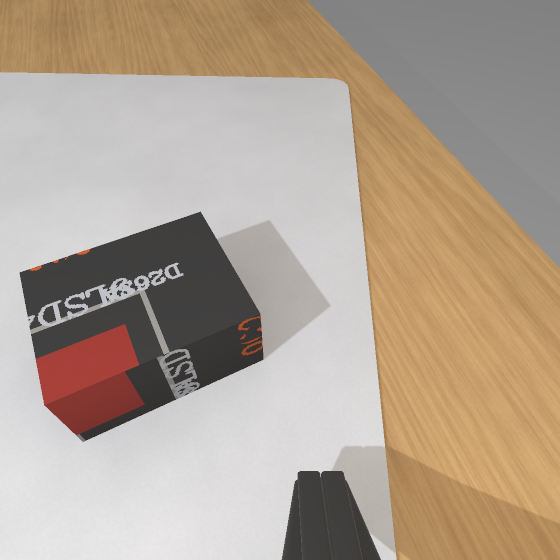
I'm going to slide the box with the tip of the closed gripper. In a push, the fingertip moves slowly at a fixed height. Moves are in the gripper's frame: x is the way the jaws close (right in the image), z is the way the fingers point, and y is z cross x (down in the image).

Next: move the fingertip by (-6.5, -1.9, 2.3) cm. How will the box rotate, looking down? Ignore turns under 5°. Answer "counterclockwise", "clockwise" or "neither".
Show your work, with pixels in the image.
The push goes from (320, 491) to (101, 386).
In the image, it goes mostly left.
The center of mass is at (146, 317). Projected to the push's height, it's at (148, 322).
The push's line passes below the center of mass.
Pushing left, below the center of mass, turns it clockwise.
Answer: clockwise

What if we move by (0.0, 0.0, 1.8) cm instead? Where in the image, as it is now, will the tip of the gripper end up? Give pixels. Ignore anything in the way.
(315, 452)

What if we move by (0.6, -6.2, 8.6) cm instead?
(319, 225)

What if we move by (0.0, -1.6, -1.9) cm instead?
(329, 486)

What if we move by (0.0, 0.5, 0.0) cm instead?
(319, 508)
